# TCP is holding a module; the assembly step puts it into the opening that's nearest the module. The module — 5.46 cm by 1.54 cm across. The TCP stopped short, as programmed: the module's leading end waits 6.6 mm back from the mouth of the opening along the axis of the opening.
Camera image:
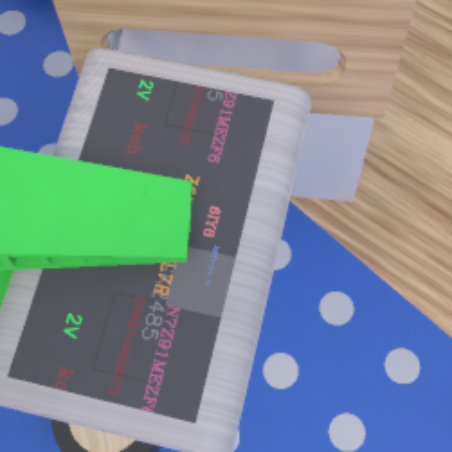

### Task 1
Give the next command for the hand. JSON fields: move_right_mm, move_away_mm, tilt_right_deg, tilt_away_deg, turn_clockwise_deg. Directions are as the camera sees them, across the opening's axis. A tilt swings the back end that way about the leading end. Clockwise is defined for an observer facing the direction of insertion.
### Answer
{"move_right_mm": 5.1, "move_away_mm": -0.3, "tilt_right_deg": 8, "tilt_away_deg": -5, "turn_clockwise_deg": 1}
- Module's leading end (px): x=198, y=79
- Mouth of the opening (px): x=222, y=57
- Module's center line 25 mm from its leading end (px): x=171, y=175
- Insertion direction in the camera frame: [0.09, -0.88, 0.47]
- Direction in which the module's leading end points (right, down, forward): [0.23, -0.89, 0.39]
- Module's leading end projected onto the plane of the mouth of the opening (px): x=201, y=55
